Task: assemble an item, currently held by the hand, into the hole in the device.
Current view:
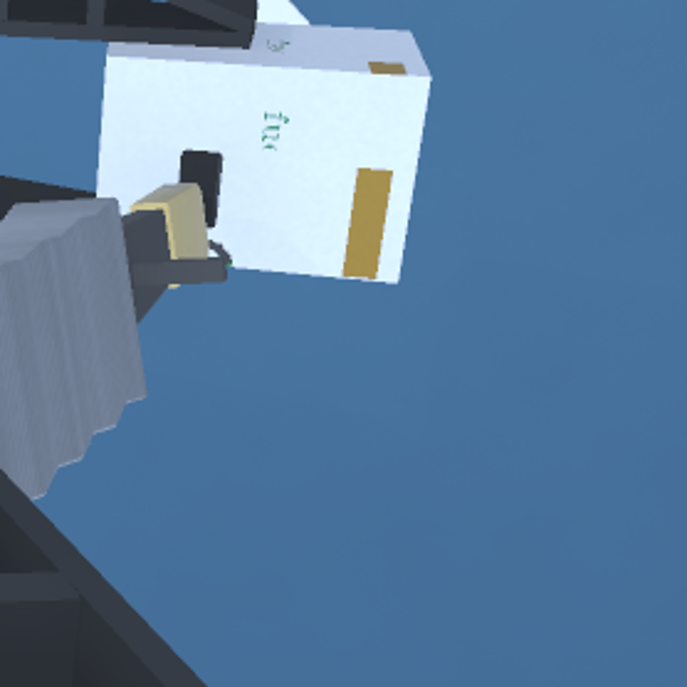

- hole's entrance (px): [198, 189]
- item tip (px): [191, 219]
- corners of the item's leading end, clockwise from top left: [172, 190], [201, 188], [209, 248], [181, 249]
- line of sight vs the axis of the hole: 22.5°
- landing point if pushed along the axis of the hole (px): [191, 202]
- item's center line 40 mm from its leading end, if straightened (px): [187, 422]
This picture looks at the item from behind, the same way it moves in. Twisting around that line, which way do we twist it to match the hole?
Clockwise.
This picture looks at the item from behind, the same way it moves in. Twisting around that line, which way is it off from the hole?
Counterclockwise.
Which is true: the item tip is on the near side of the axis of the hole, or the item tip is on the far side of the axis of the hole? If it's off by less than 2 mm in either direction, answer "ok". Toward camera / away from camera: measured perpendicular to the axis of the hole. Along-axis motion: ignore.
ok
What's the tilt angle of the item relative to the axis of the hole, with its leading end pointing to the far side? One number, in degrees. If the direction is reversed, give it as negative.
+9.9
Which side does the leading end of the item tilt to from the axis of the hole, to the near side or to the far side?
far side
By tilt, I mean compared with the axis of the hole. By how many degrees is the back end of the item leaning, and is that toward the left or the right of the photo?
16.8°, toward the left.
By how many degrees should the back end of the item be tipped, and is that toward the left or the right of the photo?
16.8°, toward the right.
